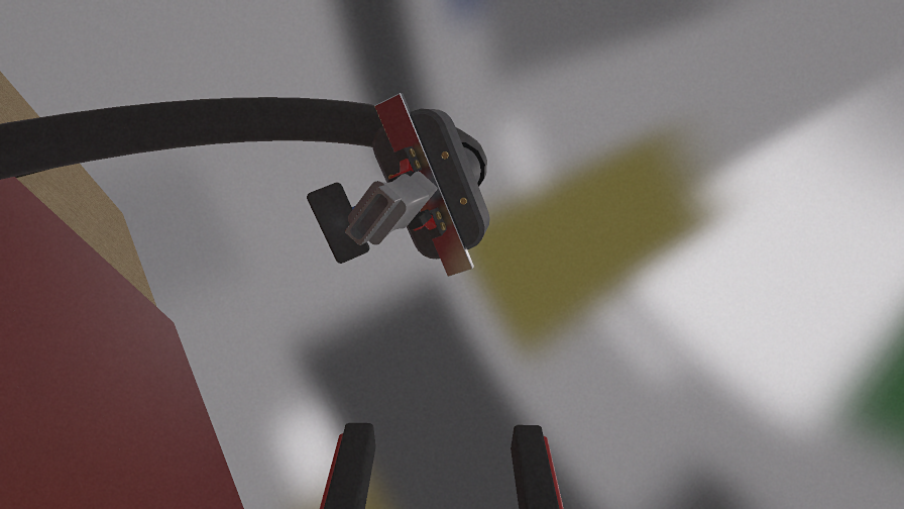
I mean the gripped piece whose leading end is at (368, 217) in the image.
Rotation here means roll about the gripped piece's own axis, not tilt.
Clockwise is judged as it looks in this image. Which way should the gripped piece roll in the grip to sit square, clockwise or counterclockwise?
Clockwise
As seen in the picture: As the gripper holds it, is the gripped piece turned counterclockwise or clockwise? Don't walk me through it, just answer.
Counterclockwise
